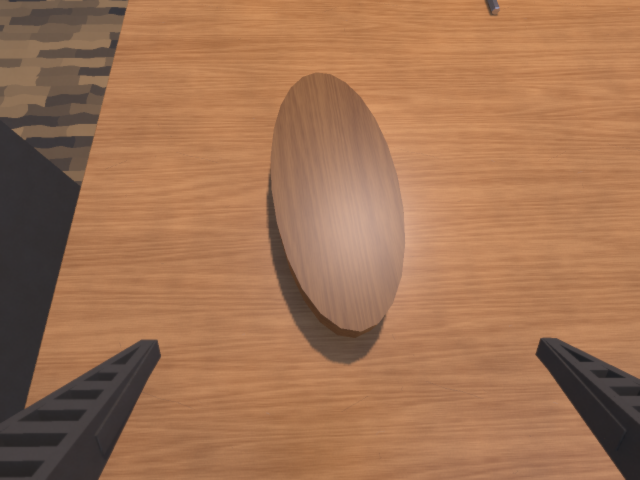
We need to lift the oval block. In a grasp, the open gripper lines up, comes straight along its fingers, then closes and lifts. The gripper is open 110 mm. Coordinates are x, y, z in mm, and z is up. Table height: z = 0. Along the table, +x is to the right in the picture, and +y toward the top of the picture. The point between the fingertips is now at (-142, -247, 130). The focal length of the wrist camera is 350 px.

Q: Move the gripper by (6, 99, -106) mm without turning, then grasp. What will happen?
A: It's held firmly, and lifts cleanly.
